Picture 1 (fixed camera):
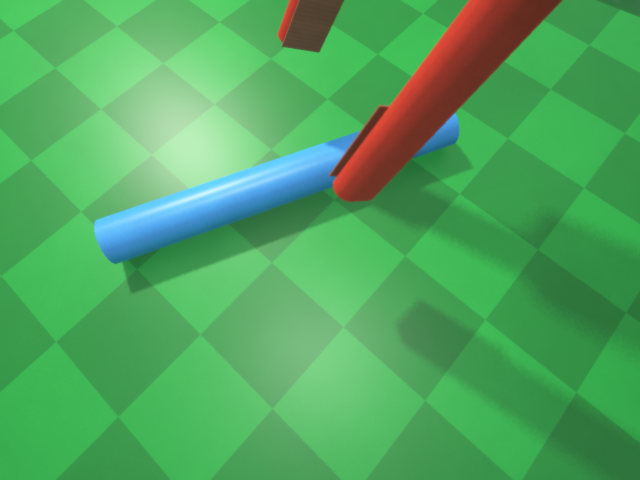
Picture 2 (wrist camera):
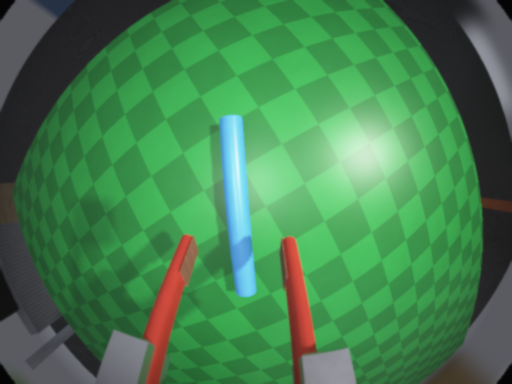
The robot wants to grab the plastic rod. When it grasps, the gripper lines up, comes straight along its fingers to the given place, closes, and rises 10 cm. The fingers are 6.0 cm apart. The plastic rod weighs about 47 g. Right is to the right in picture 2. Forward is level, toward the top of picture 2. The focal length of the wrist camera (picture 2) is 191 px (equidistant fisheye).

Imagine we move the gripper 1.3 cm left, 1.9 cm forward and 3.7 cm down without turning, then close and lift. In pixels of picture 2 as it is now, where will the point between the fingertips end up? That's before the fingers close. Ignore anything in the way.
[226, 210]

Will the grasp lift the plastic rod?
Yes

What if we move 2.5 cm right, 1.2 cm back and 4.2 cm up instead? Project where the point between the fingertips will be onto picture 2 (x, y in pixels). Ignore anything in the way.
[277, 293]

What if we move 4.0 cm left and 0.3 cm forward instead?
[183, 239]
